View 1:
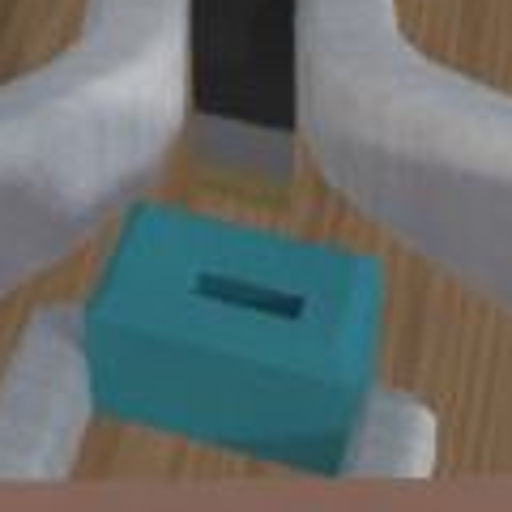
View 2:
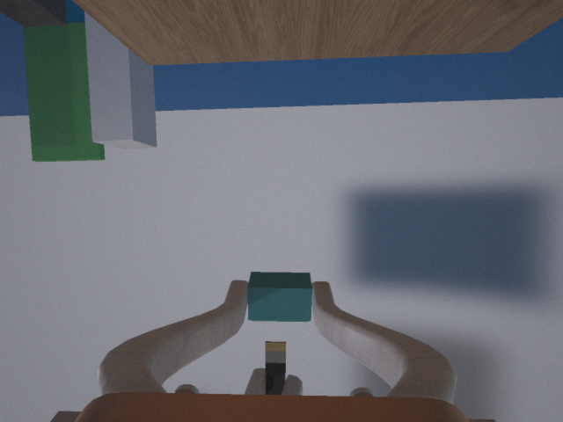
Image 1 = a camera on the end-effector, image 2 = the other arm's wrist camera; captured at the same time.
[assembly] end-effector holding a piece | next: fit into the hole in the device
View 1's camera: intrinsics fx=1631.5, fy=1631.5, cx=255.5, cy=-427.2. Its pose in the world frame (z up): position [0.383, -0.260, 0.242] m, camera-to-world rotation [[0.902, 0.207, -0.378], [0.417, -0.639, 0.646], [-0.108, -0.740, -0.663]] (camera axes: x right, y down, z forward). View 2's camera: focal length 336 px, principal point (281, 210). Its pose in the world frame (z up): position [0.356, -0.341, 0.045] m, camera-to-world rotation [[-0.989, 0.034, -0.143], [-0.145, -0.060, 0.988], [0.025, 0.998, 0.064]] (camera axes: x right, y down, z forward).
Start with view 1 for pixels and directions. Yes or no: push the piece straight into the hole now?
Yes. It's lined up and straight, so slide it straight in.

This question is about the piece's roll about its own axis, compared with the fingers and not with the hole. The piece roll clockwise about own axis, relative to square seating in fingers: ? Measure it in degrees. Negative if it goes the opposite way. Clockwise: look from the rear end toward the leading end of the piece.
16
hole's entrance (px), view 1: (246, 293)
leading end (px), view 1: (245, 199)
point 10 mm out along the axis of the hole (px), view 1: (245, 218)
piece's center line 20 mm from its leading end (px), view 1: (242, 30)
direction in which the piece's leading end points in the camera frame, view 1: [0.01, 0.87, 0.50]
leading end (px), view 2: (275, 342)
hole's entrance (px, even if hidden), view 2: (275, 316)
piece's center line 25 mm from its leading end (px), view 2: (275, 390)
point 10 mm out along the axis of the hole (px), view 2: (275, 337)
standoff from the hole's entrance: 12.4 mm
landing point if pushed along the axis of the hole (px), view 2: (275, 316)
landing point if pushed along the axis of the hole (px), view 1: (247, 292)
